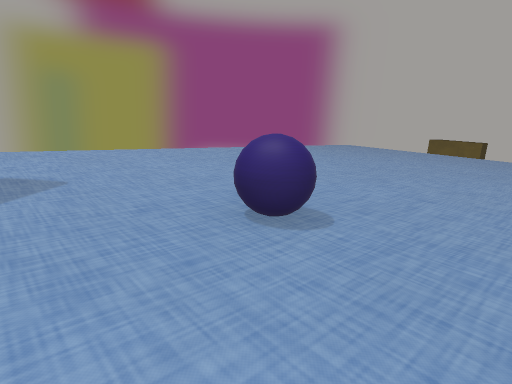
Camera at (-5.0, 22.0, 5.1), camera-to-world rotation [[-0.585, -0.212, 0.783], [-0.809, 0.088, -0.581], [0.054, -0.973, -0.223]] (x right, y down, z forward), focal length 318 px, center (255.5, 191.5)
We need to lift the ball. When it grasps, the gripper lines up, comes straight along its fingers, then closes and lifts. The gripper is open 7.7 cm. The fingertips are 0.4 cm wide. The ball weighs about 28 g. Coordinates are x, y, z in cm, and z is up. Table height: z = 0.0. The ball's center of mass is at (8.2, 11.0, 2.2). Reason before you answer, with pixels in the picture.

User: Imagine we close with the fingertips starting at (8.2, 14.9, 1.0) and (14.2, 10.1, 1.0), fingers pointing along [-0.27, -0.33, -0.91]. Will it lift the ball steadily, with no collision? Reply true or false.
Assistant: Open fingertips: (209, 204) and (230, 176)
Their height above the table: 1.0 cm
Way in: clear.
Between the pads: nothing. They close 0.9 cm to the side of it.
Answer: false
